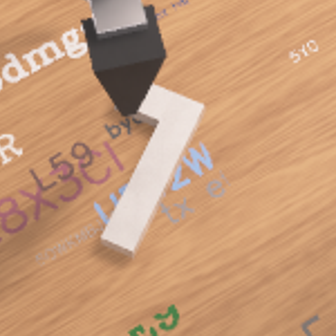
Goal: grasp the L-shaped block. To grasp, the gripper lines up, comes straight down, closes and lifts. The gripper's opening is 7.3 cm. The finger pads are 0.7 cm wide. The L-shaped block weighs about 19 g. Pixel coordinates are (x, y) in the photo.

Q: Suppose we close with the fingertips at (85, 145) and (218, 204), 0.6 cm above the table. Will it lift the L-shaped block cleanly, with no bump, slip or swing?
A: Yes
